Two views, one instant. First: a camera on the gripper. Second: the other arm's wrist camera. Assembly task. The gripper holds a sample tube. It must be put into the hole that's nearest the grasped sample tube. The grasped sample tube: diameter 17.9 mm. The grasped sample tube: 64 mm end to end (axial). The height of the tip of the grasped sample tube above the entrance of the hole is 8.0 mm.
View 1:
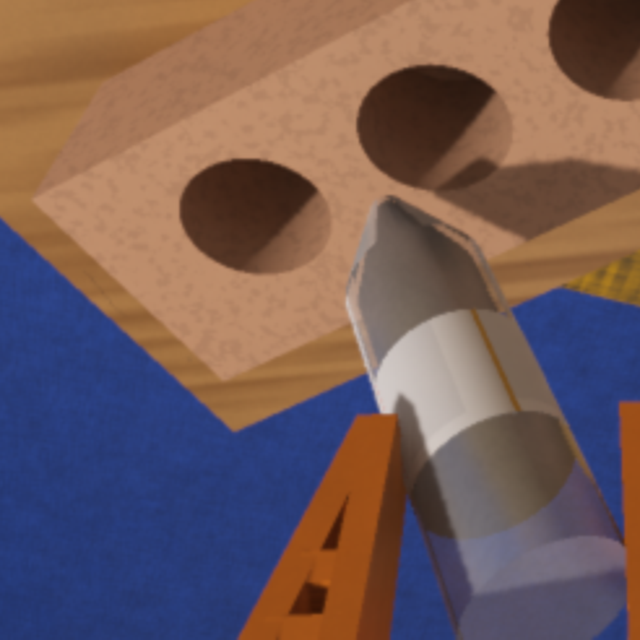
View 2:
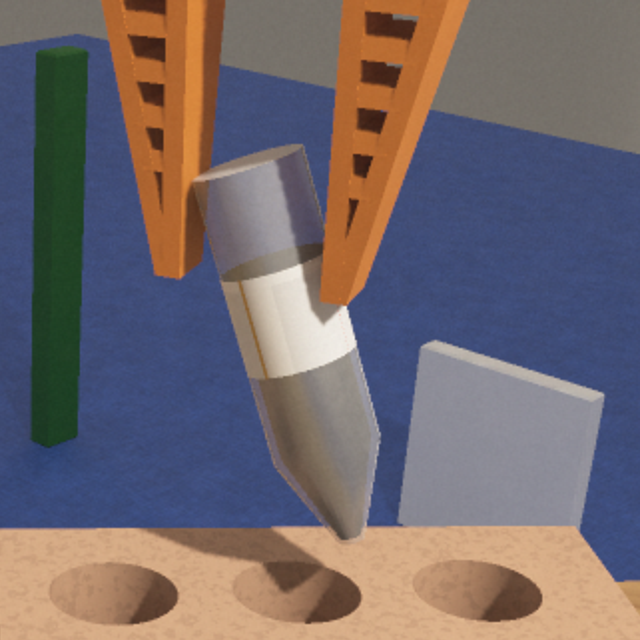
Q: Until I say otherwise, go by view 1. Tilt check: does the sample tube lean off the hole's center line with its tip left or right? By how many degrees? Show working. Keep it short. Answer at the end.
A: Tip at (386, 208)
50 mm back along its center line: (501, 489)
If it were straight, that would be at (320, 525)
The difference has a component of 172.3 px right
At about 9.87 px/mm, that's 172.3 / 9.87 = 17.5 mm
Its back end leans asin(17.5 / 50) = 20° that way, so its tip points left
Final answer: 20° left
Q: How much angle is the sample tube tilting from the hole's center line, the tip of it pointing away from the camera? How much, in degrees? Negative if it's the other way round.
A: +6
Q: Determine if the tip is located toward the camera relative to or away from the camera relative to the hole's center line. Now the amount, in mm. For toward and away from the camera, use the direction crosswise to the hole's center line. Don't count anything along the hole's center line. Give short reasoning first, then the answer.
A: View 1: tip at (386, 208), hole at (435, 129)
View 2: tip at (351, 539), hole at (296, 591)
Let g be the gap along the axis, d the offset away from view 1's camera, and s the offset to the right in view 1
s ≈ -4.5 mm
In view 1 it looks 11.5 mm out along the axis: 0.59 g + 0.81 d + 0.02 s = 11.5
In view 2 it looks 9.5 mm out along the axis: 0.88 g + 0.41 d + 0.23 s = 9.5
Solving: g = 8.0 mm, d = 8.5 mm
Final answer: 8.5 mm away
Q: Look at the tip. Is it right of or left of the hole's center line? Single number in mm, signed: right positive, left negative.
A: -4.5
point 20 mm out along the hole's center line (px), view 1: (419, 223)
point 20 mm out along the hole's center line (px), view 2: (307, 482)
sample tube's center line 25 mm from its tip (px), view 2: (312, 399)
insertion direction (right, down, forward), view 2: [-0.03, 0.88, 0.47]
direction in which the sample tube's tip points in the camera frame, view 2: [0.30, 0.90, 0.32]
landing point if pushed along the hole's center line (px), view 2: (346, 581)
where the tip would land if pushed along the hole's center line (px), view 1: (393, 172)
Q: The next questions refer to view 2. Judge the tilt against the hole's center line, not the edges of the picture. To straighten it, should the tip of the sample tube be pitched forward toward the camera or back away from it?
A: The tip should be pitched back away from the camera.
